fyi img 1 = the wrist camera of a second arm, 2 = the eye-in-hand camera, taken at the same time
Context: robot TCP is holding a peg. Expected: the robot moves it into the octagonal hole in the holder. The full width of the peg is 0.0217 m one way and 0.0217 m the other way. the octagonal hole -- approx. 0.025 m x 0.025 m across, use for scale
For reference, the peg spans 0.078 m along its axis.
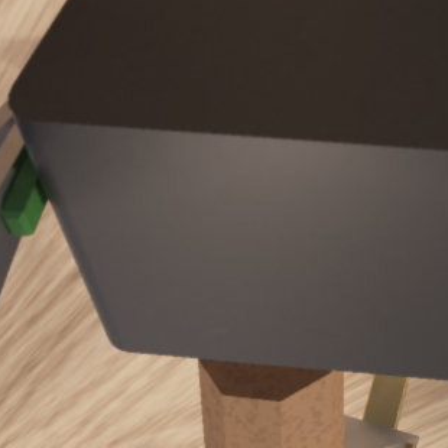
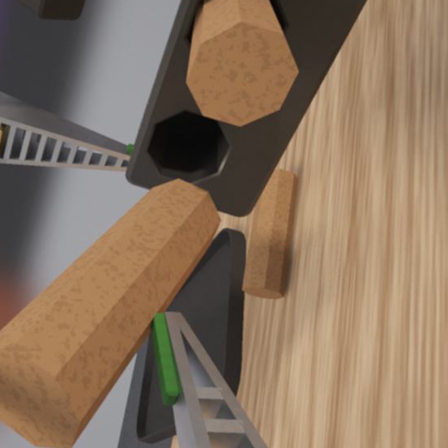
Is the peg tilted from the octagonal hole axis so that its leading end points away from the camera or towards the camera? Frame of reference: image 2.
away
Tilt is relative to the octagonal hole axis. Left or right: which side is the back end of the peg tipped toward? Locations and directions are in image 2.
Left
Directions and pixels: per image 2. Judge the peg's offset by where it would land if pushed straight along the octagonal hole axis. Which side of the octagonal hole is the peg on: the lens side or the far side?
the far side
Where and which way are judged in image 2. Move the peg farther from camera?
No
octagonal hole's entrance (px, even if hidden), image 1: (289, 249)
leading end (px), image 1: (271, 344)
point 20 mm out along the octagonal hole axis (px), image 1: (302, 324)
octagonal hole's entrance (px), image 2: (187, 149)
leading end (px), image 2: (181, 216)
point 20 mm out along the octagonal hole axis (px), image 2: (184, 178)
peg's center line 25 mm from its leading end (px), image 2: (146, 256)
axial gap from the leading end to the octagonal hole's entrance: 30 mm
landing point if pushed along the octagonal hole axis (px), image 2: (186, 167)
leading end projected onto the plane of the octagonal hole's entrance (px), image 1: (248, 233)
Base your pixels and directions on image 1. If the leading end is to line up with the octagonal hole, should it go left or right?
right
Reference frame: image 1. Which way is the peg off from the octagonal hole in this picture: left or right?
left
